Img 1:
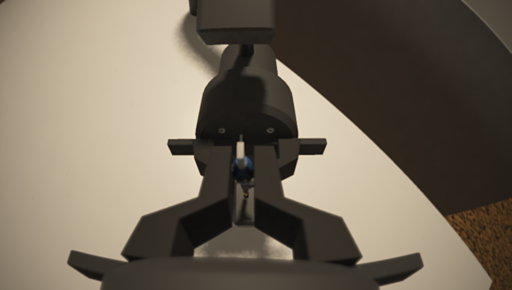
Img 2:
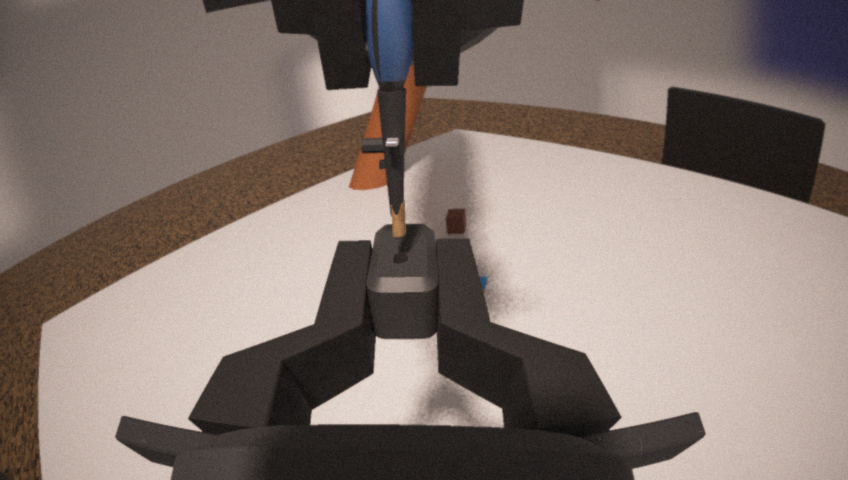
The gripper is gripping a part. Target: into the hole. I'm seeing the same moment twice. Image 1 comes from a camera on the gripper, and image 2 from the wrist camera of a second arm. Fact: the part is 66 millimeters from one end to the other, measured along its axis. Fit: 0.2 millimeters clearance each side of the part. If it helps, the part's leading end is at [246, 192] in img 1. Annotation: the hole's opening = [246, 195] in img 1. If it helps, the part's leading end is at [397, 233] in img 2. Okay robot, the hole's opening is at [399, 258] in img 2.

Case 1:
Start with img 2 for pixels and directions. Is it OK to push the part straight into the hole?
Yes. It's lined up and straight, so slide it straight in.
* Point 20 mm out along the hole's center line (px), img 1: [245, 187]
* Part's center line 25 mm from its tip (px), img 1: [244, 181]
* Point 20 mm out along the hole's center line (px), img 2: [395, 174]
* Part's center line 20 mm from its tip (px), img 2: [393, 143]
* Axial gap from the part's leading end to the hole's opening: 6 mm
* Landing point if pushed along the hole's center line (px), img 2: [399, 258]
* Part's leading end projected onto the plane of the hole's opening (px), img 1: [246, 195]
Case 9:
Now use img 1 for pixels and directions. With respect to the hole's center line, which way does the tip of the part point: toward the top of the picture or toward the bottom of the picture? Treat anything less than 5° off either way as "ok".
ok
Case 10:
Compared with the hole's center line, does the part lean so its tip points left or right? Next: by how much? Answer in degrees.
0°
